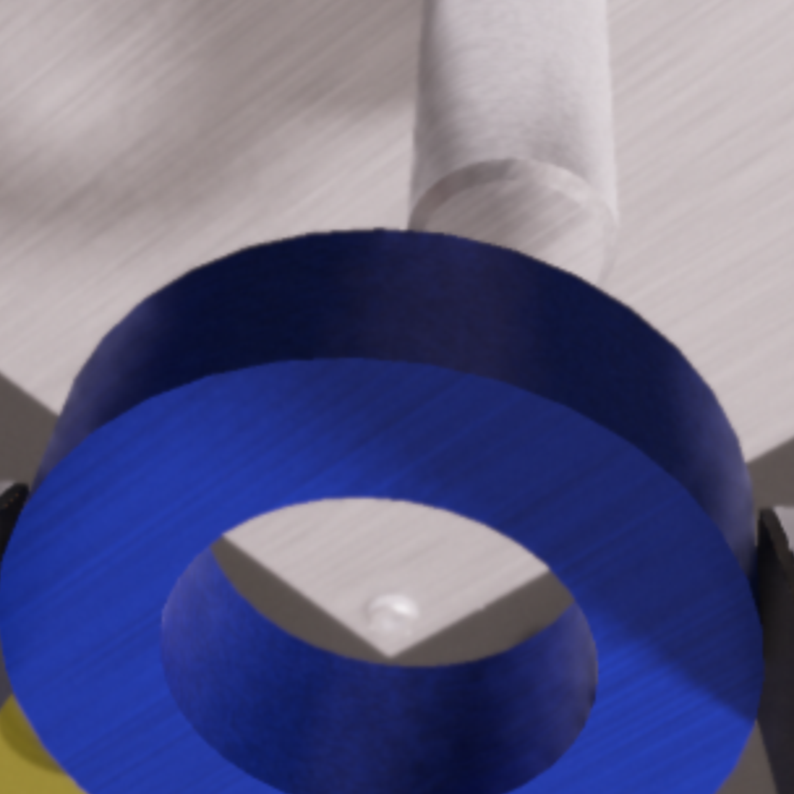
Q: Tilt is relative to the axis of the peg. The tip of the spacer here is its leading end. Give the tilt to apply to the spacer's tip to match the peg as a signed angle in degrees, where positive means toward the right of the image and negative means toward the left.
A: -3°
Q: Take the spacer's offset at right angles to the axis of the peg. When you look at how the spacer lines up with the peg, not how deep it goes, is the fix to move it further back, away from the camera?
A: Yes
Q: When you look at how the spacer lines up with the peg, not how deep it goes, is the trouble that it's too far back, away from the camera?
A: No
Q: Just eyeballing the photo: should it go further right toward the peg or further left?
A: It should go further right.
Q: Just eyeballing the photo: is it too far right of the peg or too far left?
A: It's too far left.
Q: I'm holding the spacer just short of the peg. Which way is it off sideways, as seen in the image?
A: Left.
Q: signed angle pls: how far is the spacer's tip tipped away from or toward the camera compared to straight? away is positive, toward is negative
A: +6°
